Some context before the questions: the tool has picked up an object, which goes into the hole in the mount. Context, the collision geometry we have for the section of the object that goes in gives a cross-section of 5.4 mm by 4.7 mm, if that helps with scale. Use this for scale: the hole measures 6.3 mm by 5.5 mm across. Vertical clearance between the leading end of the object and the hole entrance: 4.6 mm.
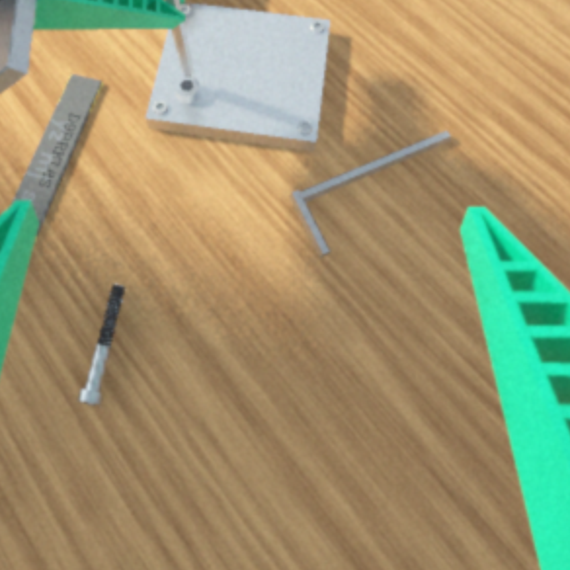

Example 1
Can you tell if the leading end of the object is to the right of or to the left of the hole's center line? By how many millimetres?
1.4 mm right
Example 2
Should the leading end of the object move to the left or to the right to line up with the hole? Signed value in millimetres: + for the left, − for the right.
+1.4
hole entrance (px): (186, 85)
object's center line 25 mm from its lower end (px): (181, 42)
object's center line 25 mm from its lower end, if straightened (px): (183, 39)
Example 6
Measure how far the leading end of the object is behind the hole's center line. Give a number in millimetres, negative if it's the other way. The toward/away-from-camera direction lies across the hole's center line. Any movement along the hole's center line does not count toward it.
+3.7
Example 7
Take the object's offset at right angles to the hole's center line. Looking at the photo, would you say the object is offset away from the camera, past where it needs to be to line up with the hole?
Yes
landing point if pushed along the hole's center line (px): (189, 77)
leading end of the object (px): (188, 72)
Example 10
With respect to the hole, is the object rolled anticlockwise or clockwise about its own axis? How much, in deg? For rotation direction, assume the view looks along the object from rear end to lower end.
Hard to tell from this view: somewhere between 19° clockwise and 23° anticlockwise. I'd look again from closer, or from another side.
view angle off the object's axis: 29°
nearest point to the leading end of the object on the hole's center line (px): (186, 80)
